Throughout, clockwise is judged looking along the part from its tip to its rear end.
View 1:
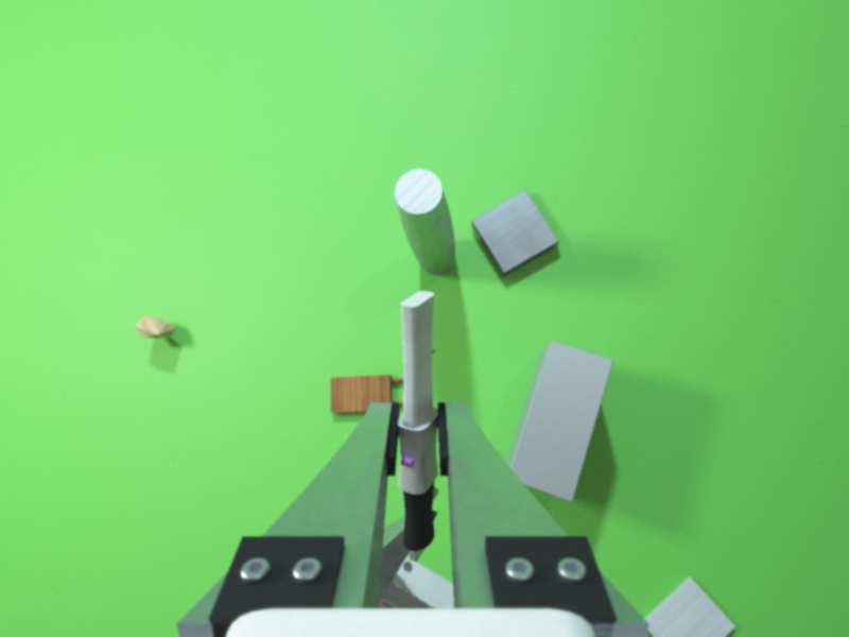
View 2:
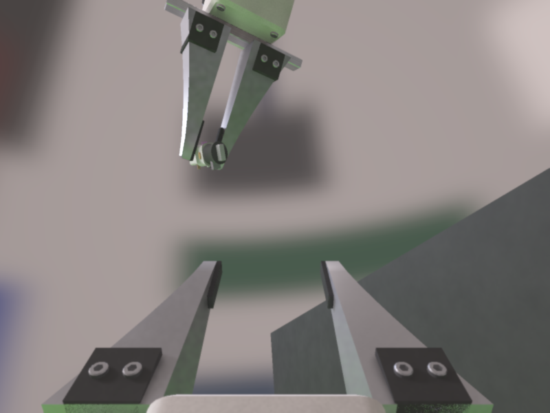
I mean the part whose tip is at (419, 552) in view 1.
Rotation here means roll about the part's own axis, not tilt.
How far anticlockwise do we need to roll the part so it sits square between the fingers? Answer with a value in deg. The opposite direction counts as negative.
-26.0
